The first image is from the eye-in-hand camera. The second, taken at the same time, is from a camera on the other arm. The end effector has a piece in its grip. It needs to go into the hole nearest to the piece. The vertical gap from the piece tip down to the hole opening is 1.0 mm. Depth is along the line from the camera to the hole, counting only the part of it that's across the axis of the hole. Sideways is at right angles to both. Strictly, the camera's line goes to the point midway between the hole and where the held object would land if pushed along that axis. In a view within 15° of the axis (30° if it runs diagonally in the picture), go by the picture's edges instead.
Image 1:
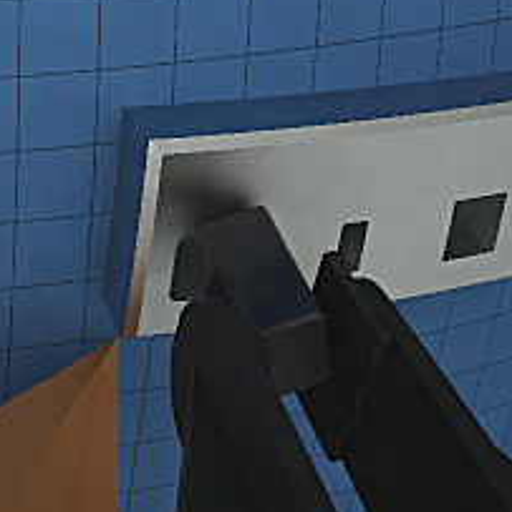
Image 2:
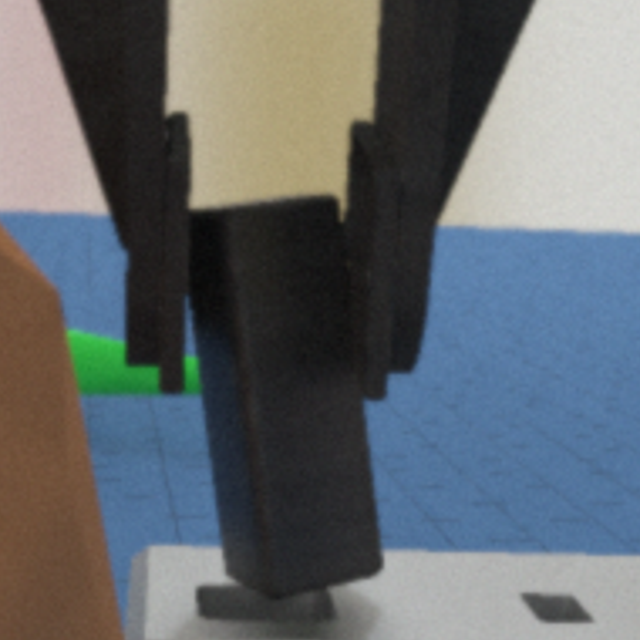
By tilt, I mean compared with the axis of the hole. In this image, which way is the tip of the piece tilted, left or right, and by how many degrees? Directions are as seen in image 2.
Right, 9 degrees
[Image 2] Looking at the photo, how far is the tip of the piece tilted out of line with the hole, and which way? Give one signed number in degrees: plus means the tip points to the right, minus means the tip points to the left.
9°
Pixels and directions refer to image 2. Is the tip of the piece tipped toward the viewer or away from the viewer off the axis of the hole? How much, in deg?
0°
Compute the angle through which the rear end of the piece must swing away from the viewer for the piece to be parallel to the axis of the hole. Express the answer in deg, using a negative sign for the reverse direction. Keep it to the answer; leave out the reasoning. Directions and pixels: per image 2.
0
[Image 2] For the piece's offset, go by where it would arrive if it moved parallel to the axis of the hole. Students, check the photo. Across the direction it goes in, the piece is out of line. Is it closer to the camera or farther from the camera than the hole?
Farther
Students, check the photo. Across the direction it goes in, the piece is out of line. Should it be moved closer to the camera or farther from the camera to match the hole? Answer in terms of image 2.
Closer
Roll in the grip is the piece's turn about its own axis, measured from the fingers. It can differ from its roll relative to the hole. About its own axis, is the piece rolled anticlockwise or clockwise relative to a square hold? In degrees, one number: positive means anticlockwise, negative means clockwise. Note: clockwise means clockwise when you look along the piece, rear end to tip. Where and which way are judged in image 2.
19
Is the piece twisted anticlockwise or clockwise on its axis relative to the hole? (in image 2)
anticlockwise
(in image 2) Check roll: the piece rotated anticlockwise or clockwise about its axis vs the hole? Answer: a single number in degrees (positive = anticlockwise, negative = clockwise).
19
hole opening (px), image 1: (208, 266)
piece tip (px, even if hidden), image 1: (236, 244)
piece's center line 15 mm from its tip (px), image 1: (262, 302)
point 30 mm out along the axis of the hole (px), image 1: (297, 394)
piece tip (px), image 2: (304, 577)
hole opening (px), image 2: (265, 602)
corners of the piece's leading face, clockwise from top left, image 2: (229, 579), (333, 555), (382, 575), (273, 601)
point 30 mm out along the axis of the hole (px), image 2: (281, 186)
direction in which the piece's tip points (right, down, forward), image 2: [0.12, 0.98, 0.13]
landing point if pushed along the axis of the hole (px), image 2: (304, 590)
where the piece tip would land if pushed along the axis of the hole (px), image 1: (233, 241)
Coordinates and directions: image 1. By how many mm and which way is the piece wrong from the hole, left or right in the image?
5 mm right
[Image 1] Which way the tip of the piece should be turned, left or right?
It should be turned to the left.
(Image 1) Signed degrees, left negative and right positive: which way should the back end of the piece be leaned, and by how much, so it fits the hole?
+7°
